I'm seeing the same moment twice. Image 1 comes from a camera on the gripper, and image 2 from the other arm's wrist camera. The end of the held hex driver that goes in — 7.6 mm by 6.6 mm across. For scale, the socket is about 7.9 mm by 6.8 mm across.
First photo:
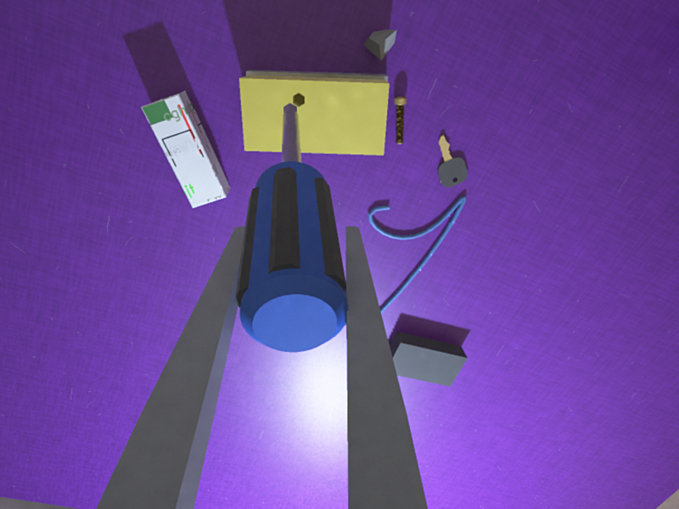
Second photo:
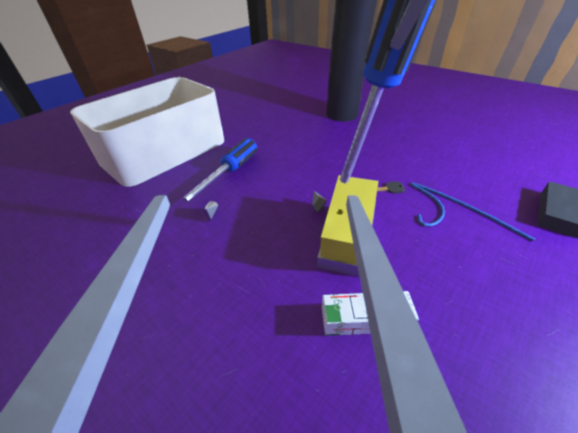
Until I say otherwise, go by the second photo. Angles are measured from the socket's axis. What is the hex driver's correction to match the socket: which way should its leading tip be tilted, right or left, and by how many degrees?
Right, 11.4 degrees

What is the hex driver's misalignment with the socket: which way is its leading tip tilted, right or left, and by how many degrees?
Left, 11.4 degrees

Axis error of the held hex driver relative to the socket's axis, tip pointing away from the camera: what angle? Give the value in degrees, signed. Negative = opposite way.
-5.4

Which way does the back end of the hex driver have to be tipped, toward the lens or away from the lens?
Toward the lens
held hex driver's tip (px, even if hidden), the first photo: (290, 110)
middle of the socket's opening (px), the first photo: (298, 99)
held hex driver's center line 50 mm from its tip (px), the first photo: (291, 151)
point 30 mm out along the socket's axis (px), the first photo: (293, 106)
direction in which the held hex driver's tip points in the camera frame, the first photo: [-0.11, -0.61, 0.78]
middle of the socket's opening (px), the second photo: (339, 211)
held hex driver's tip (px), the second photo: (343, 181)
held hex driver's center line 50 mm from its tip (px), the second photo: (363, 127)
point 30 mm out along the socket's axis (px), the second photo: (342, 188)
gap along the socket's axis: 39.0 mm
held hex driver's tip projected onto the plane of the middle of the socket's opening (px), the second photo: (340, 212)
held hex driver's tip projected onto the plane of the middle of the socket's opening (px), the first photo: (297, 101)

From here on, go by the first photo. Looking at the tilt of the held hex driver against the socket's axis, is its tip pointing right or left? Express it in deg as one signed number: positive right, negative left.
-6.1

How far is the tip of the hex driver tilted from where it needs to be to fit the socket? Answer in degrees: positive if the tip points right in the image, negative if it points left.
-6.1°
